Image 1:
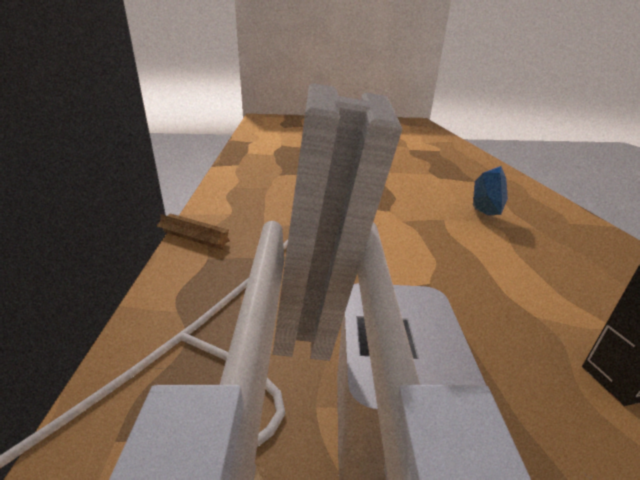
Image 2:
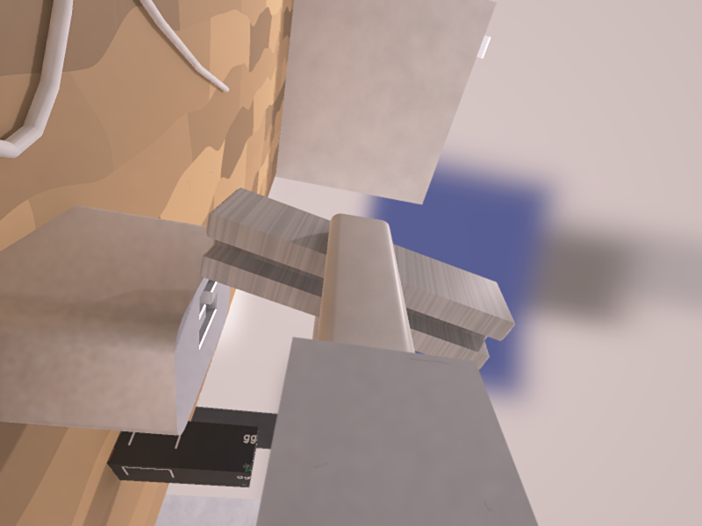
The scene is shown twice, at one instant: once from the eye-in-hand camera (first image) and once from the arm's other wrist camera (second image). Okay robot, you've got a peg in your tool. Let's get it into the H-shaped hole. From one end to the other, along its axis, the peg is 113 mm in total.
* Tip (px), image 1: [302, 335]
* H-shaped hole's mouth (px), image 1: [385, 335]
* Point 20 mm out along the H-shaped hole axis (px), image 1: [390, 305]
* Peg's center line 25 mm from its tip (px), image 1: [309, 301]
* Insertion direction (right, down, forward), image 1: [-0.03, 0.87, 0.49]
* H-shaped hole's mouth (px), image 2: [209, 304]
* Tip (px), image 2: [218, 229]
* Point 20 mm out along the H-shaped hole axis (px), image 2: [254, 310]
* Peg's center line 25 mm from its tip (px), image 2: [281, 251]
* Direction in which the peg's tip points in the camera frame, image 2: [-0.94, -0.34, -0.09]
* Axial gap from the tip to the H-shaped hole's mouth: 5 mm
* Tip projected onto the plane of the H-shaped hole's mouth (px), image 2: [205, 227]
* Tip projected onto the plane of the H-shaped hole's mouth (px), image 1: [302, 342]

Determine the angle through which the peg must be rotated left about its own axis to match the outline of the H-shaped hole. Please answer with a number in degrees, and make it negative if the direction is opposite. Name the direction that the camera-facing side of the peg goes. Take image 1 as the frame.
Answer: 2

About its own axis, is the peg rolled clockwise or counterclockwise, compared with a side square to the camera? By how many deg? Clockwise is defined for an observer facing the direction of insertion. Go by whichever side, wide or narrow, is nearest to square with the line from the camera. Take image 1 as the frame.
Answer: 7° counterclockwise

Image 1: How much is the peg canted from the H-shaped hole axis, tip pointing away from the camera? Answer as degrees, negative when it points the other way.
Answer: 8

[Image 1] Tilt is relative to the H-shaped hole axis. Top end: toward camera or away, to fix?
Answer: away

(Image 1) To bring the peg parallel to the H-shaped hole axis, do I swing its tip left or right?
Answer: Right

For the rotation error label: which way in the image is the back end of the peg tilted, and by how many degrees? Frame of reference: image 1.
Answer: Right, 8°

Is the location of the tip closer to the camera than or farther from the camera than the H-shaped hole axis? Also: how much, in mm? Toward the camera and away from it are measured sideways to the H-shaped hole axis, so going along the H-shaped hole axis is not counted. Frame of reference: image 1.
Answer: 11 mm closer

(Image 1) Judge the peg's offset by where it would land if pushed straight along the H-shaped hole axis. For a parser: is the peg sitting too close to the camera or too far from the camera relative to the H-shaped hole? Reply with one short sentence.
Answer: It is too close to the camera.
